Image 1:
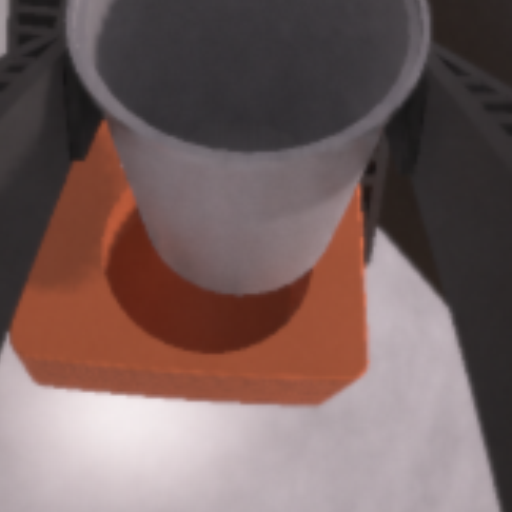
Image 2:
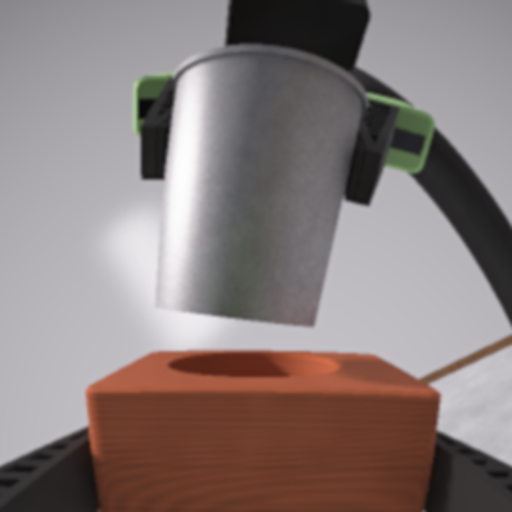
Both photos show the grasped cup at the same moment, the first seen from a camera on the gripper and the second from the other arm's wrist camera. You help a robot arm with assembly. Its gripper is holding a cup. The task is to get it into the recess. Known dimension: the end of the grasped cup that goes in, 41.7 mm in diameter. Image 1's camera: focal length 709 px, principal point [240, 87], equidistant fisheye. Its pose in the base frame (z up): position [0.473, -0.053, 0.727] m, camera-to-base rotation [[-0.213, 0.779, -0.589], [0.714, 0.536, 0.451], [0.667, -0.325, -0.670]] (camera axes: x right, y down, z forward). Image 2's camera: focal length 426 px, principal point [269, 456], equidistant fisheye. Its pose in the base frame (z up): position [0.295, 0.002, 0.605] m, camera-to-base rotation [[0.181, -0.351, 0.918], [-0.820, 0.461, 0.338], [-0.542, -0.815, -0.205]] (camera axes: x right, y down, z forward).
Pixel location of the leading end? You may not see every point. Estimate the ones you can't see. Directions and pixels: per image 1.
[240, 202]

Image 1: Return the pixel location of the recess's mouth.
[209, 250]

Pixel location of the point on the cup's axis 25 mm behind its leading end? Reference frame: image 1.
[243, 142]

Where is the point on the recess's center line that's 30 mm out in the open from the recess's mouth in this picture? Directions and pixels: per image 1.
[226, 191]

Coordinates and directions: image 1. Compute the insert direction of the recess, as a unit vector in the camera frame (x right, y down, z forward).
[-0.15, 0.57, 0.81]

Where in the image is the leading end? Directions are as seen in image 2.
[234, 314]

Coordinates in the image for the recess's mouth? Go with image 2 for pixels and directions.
[254, 361]

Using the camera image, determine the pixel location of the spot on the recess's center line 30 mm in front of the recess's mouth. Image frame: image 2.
[255, 254]

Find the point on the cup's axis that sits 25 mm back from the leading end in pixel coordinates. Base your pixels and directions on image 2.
[248, 221]

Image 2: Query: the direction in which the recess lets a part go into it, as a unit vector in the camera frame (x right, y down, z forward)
[-0.02, 0.93, 0.36]

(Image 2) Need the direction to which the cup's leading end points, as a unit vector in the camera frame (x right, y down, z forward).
[-0.14, 0.92, 0.36]

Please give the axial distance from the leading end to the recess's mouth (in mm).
13.5 mm

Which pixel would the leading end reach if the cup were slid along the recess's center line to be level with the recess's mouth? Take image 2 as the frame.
[234, 365]

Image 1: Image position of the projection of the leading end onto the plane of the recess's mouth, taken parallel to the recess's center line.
[231, 228]

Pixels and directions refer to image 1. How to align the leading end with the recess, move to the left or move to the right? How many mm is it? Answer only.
Left, 3.4 mm

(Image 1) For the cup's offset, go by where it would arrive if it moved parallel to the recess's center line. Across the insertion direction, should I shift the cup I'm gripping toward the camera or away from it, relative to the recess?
I should shift it toward the camera.

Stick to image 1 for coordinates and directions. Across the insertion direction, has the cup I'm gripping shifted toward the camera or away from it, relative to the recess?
It has shifted away from the camera.

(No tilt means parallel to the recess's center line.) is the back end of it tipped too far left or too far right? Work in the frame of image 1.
left

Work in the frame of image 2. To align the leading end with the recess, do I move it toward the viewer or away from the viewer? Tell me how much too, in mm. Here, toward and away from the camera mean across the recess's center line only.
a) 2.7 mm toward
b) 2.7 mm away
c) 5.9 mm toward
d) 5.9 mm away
d

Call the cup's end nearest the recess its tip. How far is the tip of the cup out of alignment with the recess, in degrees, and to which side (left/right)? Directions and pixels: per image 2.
7 degrees, left

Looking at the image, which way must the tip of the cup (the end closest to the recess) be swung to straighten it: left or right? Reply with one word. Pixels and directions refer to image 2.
right
